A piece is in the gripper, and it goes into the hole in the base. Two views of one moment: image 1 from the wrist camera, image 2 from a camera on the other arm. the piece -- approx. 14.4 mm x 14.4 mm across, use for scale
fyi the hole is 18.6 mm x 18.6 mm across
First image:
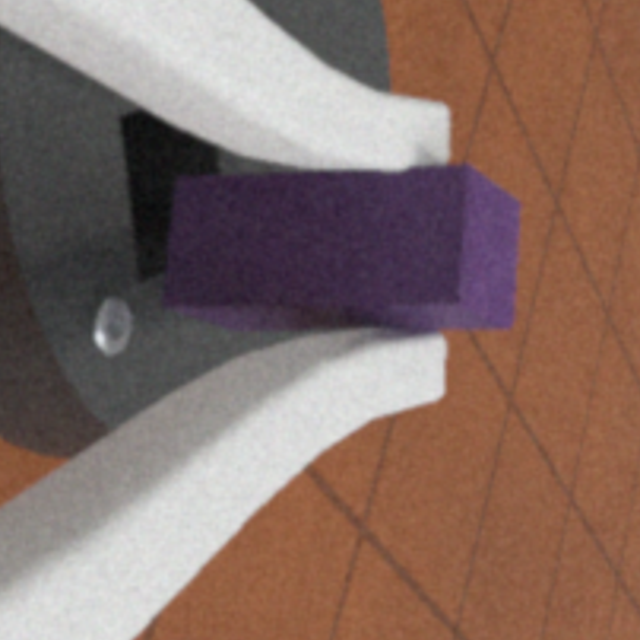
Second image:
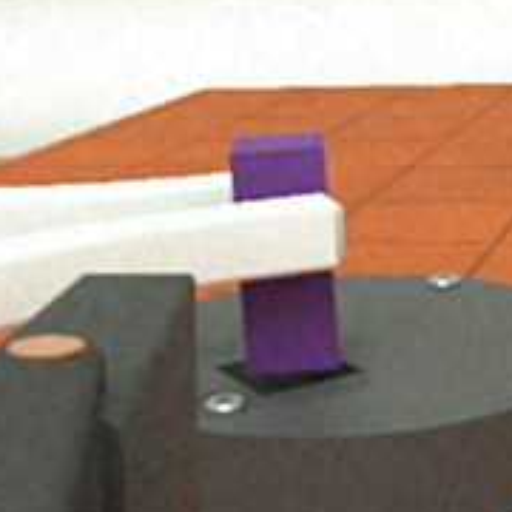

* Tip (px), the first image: (199, 256)
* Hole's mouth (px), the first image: (176, 182)
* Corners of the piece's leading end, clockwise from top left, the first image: (174, 185), (235, 214), (223, 323), (160, 301)
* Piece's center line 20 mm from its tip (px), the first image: (358, 252)
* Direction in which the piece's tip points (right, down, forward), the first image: [-0.93, 0.04, 0.37]
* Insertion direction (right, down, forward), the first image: [-0.93, -0.01, 0.37]
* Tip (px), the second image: (293, 363)
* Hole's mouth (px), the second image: (287, 369)
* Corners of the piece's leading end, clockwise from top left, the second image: (254, 355), (333, 349), (335, 371), (252, 377)
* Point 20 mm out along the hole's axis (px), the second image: (279, 251)
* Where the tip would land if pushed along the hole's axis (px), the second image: (295, 385)
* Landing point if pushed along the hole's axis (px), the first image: (171, 255)

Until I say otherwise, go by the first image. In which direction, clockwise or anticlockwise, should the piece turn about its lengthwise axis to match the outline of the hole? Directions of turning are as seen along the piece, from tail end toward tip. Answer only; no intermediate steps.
Anticlockwise

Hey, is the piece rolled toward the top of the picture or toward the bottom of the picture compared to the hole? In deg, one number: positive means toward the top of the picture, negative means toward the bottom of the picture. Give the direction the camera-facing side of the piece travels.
27.3

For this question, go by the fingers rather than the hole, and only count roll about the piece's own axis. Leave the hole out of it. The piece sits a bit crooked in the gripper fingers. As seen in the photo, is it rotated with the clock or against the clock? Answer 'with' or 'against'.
with

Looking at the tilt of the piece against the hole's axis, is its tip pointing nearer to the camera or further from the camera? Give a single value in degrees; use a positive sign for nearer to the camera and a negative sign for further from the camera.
0.1

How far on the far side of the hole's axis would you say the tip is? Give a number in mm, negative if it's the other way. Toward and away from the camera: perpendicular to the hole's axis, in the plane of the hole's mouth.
-0.6

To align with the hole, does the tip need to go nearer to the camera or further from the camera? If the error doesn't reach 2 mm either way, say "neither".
neither

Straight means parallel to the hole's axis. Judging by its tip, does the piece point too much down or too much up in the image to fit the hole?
down

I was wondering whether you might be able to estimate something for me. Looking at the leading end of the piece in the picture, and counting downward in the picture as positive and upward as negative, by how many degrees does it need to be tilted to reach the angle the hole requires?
-2.8°

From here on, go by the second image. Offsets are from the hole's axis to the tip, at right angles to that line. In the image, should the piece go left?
Yes
